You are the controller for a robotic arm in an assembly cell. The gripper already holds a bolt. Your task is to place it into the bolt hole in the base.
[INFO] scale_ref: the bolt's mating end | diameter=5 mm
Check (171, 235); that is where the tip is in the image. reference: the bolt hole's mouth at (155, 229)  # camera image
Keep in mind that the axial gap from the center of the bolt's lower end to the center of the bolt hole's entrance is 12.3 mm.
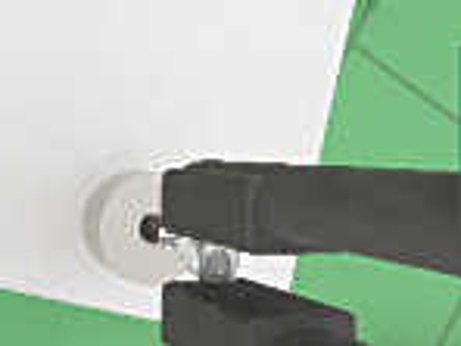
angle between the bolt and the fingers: 5°
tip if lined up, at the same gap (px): (177, 235)
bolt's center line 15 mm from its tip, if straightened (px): (202, 244)
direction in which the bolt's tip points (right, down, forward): [-0.33, -0.07, 0.94]
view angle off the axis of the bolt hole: 19°
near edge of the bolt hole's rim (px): (140, 225)
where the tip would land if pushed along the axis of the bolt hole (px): (149, 229)
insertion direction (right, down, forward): [-0.34, 0.02, 0.94]
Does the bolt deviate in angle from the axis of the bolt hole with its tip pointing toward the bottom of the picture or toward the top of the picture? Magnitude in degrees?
up, 5°
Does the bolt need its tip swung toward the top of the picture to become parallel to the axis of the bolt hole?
no
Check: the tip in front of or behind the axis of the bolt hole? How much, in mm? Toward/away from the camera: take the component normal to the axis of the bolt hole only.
in front, 1.1 mm
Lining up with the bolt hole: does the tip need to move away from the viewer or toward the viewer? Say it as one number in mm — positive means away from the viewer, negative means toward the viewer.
1.1
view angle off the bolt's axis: 22°
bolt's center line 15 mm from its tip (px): (201, 252)
